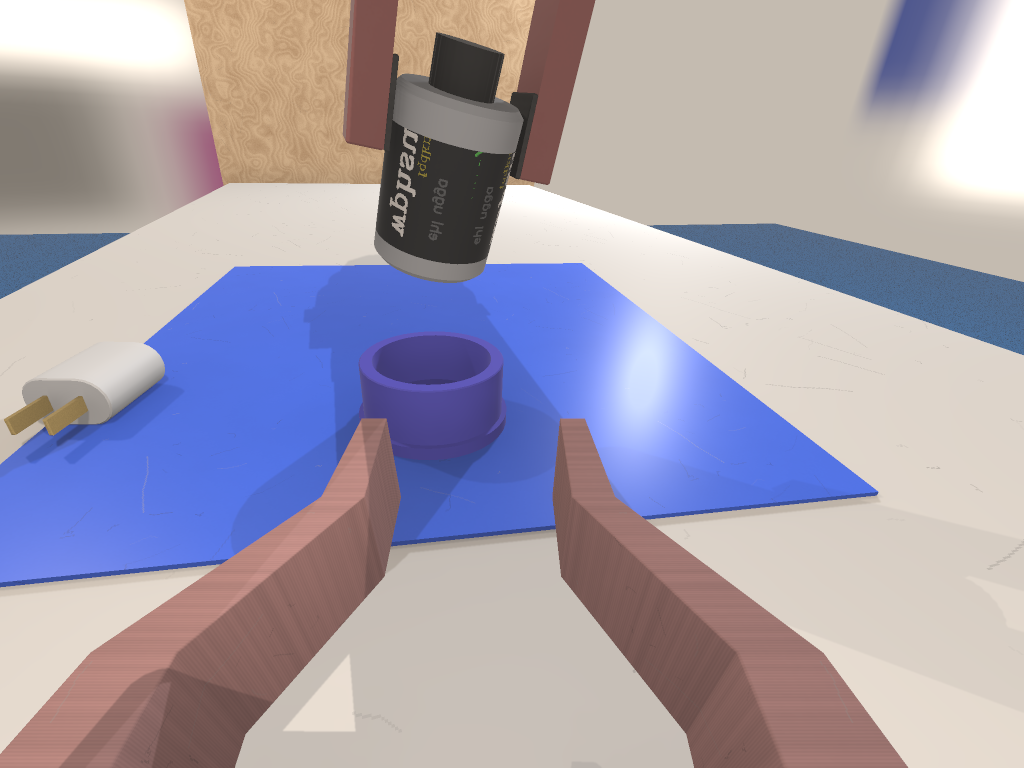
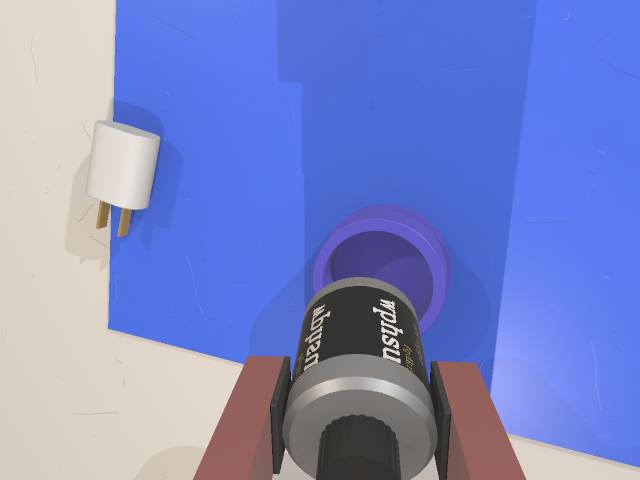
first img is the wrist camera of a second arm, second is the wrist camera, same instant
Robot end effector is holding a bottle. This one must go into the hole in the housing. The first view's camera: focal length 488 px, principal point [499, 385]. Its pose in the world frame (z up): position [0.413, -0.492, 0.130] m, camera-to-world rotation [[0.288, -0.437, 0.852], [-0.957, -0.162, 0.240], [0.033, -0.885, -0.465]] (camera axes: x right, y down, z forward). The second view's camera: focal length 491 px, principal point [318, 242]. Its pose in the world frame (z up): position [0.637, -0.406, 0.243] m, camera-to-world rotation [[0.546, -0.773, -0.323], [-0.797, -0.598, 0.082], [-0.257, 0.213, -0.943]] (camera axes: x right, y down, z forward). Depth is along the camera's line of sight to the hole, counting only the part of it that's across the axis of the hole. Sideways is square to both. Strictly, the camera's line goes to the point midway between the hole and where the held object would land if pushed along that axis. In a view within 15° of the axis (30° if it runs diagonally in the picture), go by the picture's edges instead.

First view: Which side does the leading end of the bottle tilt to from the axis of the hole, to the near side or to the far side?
far side
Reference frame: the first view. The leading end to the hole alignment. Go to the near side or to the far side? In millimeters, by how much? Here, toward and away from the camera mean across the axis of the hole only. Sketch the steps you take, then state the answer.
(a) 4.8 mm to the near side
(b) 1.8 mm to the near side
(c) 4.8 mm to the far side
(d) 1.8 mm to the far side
The first view: leading end at [429, 258], hole at [432, 357]
The second view: leading end at [360, 323], hole at [376, 285]
Let g be the gap along the axis, d the offset away from the first view's camera, and s the offset to the right in the first view
s ≈ 0.3 mm
In the first view it looks 34.3 mm out along the axis: 0.91 g + 0.41 d = 34.3
In the second view it looks 14.3 mm out along the axis: 0.33 g - 0.92 d - 0.22 s = 14.3
Solving: g = 38.5 mm, d = -1.8 mm
Answer: d
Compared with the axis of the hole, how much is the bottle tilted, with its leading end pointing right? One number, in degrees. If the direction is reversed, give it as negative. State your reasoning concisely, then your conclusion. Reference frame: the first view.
Leading end at [429, 258]
50 mm back along its center line: [460, 98]
If it were straight, that would be at [424, 91]
The difference has a component of 35.0 px right
At about 3.42 px/mm, that's 35.0 / 3.42 = 10.2 mm
Its rear end leans asin(10.2 / 50) = 12° that way, so its leading end points left
Answer: -12
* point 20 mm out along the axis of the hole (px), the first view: [430, 307]
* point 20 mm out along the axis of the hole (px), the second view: [368, 300]
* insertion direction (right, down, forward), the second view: [0.26, -0.21, 0.94]
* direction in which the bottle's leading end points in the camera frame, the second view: [0.08, -0.42, 0.90]
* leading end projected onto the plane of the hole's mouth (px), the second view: [376, 289]
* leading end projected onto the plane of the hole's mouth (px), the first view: [433, 359]
